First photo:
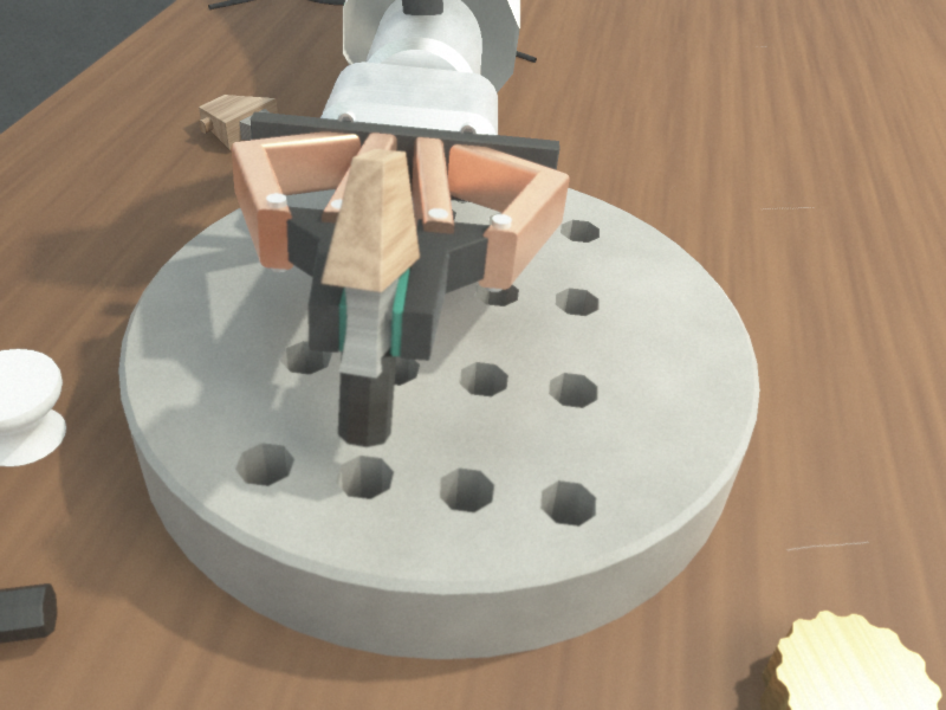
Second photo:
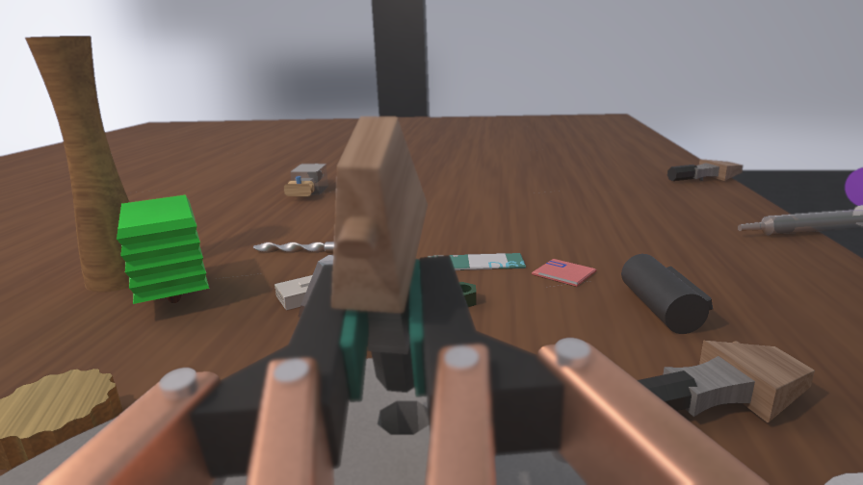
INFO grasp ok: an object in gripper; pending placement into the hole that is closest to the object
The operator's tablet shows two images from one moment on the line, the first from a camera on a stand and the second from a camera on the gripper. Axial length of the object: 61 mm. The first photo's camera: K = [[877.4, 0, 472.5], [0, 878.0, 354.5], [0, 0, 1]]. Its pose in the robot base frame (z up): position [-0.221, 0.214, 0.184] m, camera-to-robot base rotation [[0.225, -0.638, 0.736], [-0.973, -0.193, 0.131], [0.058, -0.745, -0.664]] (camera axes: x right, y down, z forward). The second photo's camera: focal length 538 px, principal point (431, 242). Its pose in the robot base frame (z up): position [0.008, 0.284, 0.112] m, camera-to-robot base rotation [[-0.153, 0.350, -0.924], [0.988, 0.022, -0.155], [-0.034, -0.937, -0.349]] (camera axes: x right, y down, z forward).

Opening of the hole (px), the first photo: (365, 476)
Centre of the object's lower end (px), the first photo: (364, 436)
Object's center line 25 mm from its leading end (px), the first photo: (370, 329)
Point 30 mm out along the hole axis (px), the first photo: (361, 382)
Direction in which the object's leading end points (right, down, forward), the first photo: [-0.09, 0.93, 0.35]
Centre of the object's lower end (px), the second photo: (401, 372)
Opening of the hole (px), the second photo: (404, 417)
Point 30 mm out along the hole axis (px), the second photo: (397, 305)
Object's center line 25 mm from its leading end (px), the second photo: (391, 298)
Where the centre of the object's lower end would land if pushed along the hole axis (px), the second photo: (404, 418)
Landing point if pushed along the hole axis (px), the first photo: (365, 474)

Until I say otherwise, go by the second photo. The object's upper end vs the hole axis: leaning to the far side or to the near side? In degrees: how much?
Near side, 21°

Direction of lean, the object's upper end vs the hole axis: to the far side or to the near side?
Near side

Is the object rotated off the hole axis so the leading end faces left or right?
Right

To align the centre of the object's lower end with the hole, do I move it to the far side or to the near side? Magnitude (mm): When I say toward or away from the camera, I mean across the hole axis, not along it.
Far side, 1 mm

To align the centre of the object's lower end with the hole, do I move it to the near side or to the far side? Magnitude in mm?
Far side, 1 mm
